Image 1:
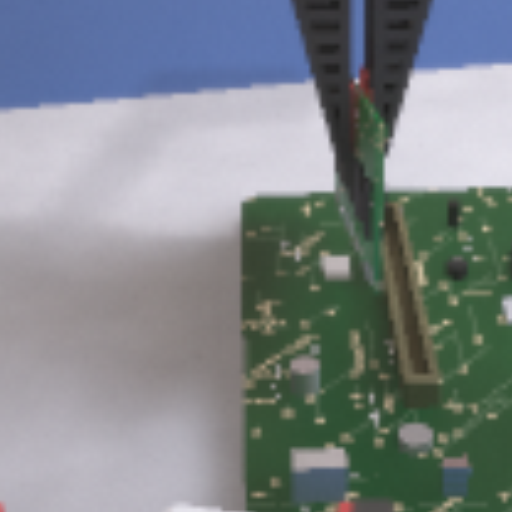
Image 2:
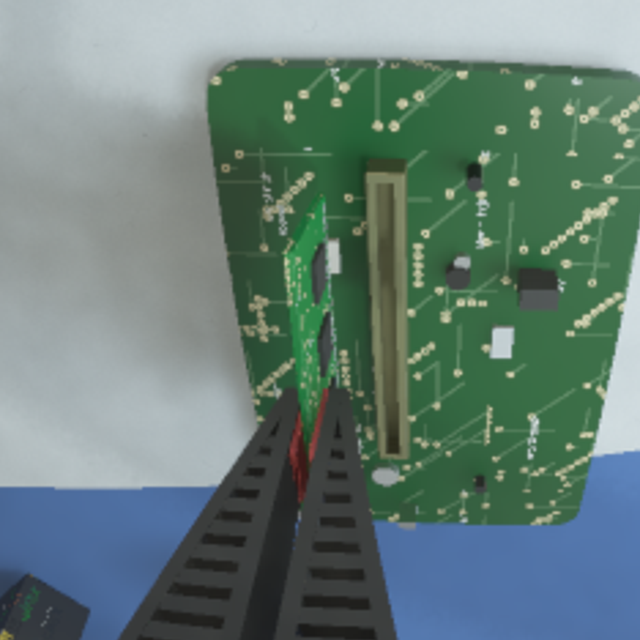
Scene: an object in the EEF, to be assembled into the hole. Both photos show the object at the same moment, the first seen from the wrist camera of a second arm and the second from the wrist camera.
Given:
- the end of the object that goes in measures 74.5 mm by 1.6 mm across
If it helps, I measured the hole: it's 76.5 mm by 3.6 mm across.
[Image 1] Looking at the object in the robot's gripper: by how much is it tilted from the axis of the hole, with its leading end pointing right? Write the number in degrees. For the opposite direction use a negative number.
-1.0

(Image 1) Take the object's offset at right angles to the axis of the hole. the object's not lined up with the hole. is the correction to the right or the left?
to the right

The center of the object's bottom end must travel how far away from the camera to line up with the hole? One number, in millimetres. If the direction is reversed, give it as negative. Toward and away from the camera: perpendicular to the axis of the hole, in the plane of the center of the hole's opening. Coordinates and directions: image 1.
0

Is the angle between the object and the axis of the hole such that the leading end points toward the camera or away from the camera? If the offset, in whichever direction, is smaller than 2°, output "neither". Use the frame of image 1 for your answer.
toward

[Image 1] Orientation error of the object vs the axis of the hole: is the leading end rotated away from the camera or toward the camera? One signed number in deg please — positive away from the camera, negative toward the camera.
-13.0

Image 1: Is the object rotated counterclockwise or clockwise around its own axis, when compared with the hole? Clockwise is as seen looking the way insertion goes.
counterclockwise
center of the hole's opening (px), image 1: (402, 280)
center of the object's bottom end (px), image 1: (355, 242)
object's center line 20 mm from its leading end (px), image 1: (357, 156)
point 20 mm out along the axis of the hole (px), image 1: (403, 204)
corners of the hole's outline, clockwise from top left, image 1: (379, 204), (393, 203), (430, 374), (412, 374)
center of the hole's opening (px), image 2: (388, 338)
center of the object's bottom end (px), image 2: (333, 364)
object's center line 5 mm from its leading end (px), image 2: (331, 375)
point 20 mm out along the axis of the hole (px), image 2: (380, 400)
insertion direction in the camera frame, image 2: [0.00, -0.55, 0.84]
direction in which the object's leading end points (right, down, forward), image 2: [-0.05, -0.35, 0.94]
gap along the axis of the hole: 10 mm
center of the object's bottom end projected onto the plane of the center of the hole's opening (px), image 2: (340, 334)
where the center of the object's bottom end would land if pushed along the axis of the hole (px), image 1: (355, 281)
